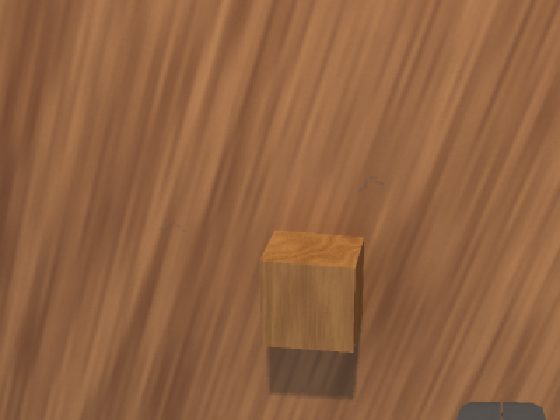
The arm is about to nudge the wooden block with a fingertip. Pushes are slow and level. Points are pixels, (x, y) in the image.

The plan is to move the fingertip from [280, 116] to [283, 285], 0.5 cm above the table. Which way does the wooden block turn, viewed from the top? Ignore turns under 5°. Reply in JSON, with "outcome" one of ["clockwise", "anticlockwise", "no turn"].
{"outcome": "anticlockwise"}
